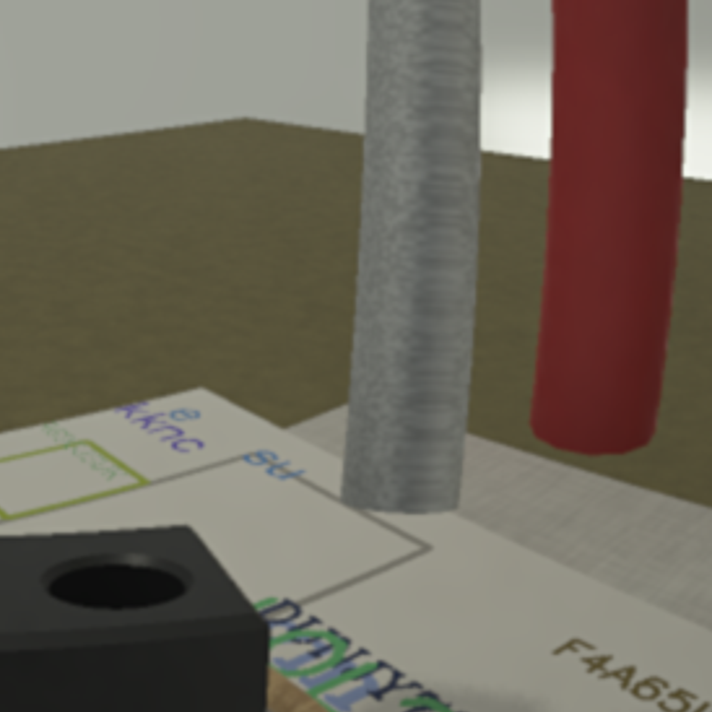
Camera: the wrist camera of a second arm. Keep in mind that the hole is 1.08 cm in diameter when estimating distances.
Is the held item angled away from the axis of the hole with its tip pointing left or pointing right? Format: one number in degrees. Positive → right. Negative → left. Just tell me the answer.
-4

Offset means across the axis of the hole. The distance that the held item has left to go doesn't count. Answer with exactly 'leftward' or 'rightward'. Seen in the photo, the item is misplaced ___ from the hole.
rightward

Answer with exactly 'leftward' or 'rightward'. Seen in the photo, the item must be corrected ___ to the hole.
leftward

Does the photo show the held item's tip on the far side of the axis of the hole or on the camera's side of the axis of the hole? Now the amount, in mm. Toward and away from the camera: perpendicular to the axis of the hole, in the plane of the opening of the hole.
10.5 mm to the far side

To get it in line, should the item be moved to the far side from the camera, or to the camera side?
To the camera side, 10.5 mm.

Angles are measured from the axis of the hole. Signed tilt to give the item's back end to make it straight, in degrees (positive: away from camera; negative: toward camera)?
-9°

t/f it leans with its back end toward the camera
false

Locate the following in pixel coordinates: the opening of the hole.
[116, 580]

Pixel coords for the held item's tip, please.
[399, 503]

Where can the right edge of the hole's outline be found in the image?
[185, 582]

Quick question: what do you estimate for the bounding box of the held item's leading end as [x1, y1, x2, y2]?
[339, 493, 458, 514]

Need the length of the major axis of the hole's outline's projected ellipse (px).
136

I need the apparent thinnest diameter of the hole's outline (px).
50

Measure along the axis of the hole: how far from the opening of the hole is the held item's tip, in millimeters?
3.1 mm

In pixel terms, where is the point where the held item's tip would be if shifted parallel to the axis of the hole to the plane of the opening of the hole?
[397, 536]

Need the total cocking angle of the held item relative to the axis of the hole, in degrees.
9
